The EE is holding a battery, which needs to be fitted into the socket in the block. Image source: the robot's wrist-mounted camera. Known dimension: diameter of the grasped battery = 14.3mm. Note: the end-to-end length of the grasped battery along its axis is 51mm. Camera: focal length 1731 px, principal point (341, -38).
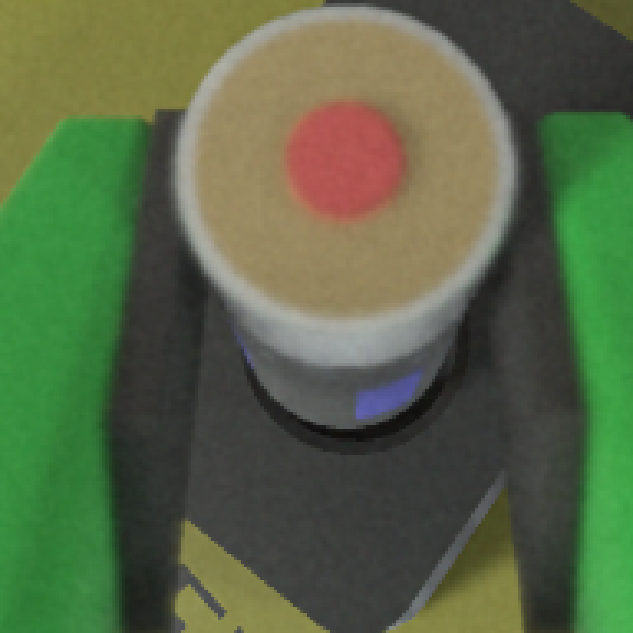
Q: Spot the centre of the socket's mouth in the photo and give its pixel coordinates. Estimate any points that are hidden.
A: (354, 335)
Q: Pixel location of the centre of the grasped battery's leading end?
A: (346, 322)
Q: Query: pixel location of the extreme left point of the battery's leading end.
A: (243, 322)
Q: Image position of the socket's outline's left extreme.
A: (254, 336)
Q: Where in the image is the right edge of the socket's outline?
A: (456, 333)
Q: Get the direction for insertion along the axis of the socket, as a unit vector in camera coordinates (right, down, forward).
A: [0.10, 0.33, 0.94]
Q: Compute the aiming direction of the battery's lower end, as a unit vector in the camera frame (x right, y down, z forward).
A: [0.00, 0.33, 0.94]
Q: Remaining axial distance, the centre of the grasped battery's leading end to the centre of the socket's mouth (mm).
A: Unclear from nearly end-on: roughly 3 to 17 mm. A look from the side would settle it.
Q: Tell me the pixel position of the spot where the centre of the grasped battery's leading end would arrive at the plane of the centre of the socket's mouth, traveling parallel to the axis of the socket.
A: (354, 335)
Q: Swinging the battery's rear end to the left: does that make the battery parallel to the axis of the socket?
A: yes
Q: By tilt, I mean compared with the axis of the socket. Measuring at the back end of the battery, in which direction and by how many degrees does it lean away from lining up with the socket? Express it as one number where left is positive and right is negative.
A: -5°
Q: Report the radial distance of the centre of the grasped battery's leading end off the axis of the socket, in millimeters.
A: 0.0 mm
